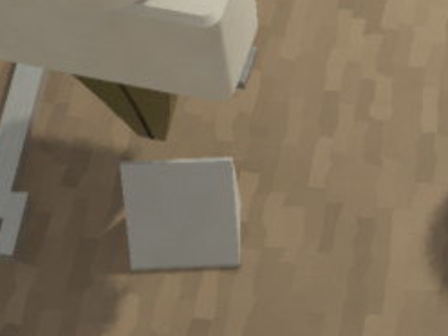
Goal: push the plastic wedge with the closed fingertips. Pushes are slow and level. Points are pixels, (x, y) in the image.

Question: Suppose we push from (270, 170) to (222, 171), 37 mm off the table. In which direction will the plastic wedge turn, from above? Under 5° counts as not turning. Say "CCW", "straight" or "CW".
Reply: CCW
